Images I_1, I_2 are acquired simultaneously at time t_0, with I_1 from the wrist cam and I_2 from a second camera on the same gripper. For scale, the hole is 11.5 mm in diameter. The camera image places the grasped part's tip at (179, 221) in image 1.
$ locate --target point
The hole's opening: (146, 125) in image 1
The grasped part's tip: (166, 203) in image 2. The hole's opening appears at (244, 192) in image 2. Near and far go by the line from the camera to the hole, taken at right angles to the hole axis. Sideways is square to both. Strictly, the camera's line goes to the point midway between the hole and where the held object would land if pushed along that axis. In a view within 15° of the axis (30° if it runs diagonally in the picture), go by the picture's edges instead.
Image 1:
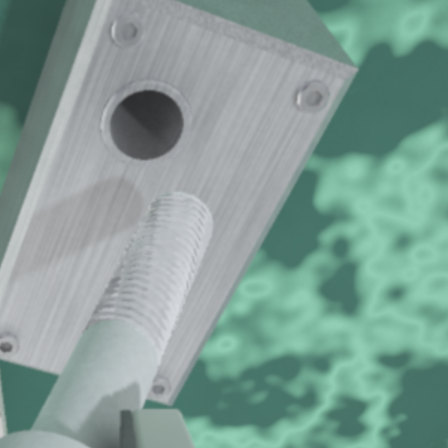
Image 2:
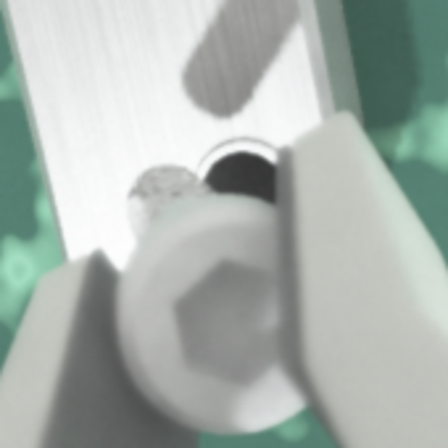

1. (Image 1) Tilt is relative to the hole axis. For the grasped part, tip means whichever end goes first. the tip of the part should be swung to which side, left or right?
left

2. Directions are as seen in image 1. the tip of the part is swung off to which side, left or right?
right

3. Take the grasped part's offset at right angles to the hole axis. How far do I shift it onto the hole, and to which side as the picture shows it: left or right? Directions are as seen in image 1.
2.1 mm to the left

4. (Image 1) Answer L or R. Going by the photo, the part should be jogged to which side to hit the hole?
L

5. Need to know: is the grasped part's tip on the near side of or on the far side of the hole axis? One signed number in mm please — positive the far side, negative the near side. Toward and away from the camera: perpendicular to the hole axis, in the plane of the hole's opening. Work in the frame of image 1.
7.4
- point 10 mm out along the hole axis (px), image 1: (151, 153)
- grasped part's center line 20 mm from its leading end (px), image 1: (145, 295)
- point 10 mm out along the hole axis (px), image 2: (233, 215)
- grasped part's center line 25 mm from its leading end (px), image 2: (185, 236)
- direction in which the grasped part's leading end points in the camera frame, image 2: [-0.15, -0.05, 0.99]
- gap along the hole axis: 18.3 mm
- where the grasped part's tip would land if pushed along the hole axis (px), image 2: (194, 163)
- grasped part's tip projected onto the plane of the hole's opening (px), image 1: (167, 165)

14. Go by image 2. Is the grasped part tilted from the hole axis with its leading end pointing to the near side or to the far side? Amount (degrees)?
16° to the far side

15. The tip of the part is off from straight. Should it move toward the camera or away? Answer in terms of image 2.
toward
